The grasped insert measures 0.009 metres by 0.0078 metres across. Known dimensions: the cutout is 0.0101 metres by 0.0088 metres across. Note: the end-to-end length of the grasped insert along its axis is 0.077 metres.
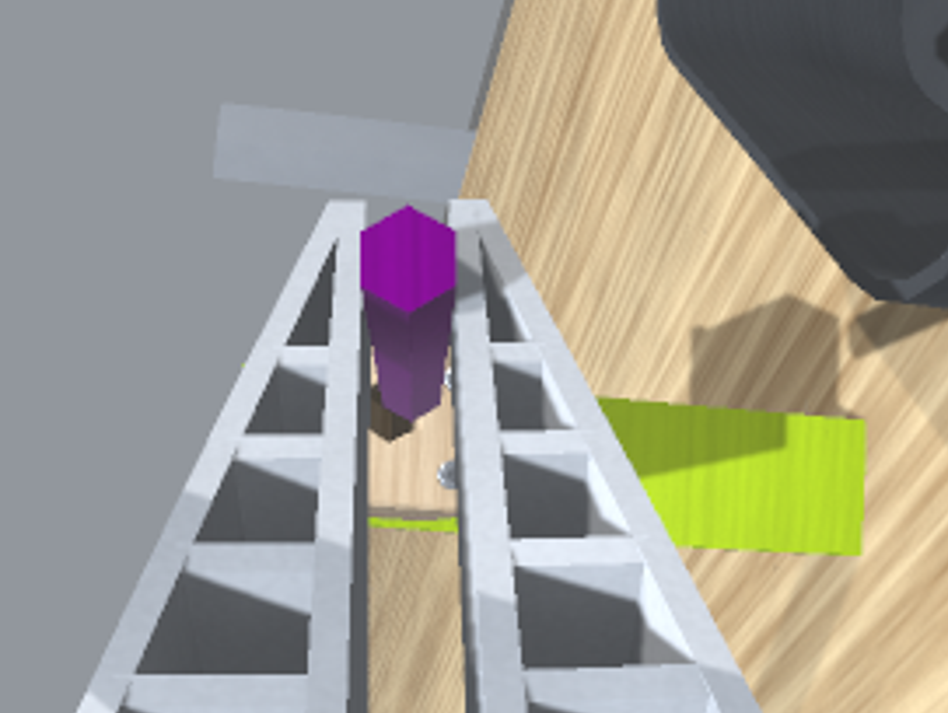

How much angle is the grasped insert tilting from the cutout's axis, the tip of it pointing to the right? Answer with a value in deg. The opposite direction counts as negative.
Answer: +9.3
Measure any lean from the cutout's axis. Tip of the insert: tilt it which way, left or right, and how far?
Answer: 9.3° to the left
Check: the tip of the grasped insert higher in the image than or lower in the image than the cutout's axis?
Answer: Higher
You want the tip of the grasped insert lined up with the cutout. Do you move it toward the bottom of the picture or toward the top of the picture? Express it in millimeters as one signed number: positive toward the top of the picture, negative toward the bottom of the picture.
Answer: -0.8
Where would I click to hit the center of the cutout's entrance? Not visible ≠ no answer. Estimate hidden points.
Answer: [392, 408]
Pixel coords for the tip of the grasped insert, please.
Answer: [411, 389]
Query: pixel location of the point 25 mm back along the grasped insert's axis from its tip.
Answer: [410, 360]
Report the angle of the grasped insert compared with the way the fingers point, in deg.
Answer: 49.2°
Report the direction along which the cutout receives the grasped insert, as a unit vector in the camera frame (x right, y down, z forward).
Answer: [-0.20, 0.13, 0.97]
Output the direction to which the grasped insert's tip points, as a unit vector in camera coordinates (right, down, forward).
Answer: [-0.04, 0.15, 0.99]
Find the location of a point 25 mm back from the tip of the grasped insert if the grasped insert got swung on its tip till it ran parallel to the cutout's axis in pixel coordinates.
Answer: [444, 365]
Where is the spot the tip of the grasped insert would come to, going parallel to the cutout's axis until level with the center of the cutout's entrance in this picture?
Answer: [392, 403]
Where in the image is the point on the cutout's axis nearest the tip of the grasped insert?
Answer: [411, 395]
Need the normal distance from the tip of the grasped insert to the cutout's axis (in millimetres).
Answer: 0.8 mm
